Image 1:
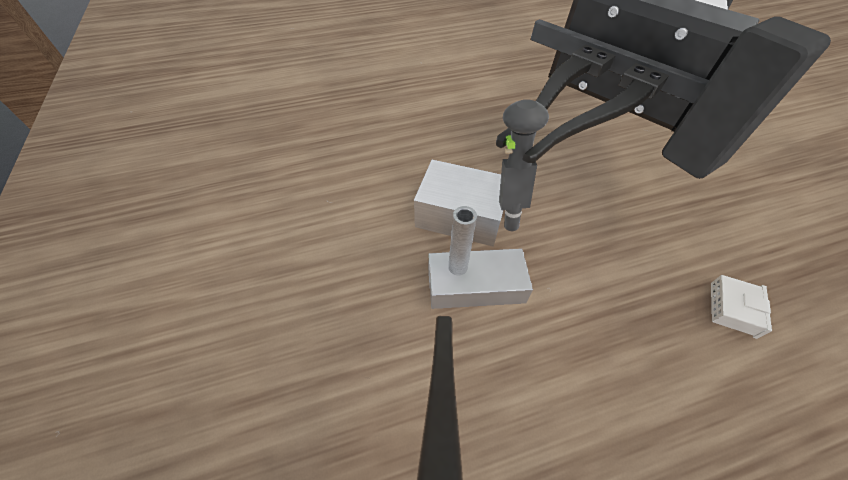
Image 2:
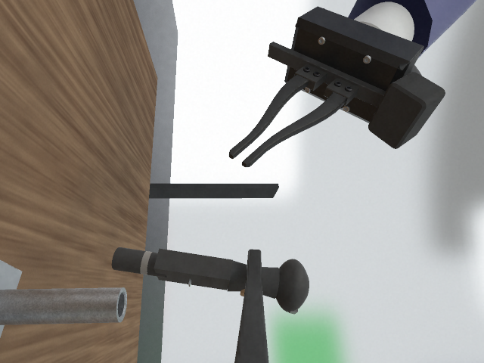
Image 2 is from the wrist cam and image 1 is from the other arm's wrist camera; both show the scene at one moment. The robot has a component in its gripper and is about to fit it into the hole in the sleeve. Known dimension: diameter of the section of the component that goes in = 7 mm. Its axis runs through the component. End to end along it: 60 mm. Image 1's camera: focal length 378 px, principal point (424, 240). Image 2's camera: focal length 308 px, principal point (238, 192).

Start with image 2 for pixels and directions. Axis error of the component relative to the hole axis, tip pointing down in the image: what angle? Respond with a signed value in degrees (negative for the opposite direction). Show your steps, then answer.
Tip at (116, 258)
50 mm back along its center line: (276, 282)
If it were straight, that would be at (277, 256)
The difference has a component of 26.2 px down in the image
At about 3.29 px/mm, that's 26.2 / 3.29 = 8.0 mm
Its rear end leans asin(8.0 / 50) = 9° that way, so its tip points up in the image
So: -9
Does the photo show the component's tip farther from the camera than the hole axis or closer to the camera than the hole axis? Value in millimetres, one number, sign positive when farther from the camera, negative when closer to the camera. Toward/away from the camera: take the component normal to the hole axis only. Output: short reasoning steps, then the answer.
Image 2: tip at (116, 258), hole at (122, 304)
Image 1: tip at (511, 226), hole at (465, 215)
Let g be the gap along the axis, d the offset away from image 2's camera, and s the offset downward in image 2
s ≈ -14.6 mm
In image 2 it looks -3.1 mm out along the axis: 0.96 g + 0.29 d + 0.02 s = -3.1
In image 1 it looks 21.8 mm across the axis (right is positive): -0.88 d - 0.47 s = 21.8
Solving: g = 2.2 mm, d = -17.0 mm
So: -17.0
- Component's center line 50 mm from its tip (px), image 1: (523, 128)
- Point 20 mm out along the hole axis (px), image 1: (469, 185)
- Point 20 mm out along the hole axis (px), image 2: (180, 303)
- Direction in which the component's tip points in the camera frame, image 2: [-0.99, -0.16, -0.03]
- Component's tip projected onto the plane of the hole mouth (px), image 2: (109, 258)
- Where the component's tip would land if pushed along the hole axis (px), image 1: (510, 229)
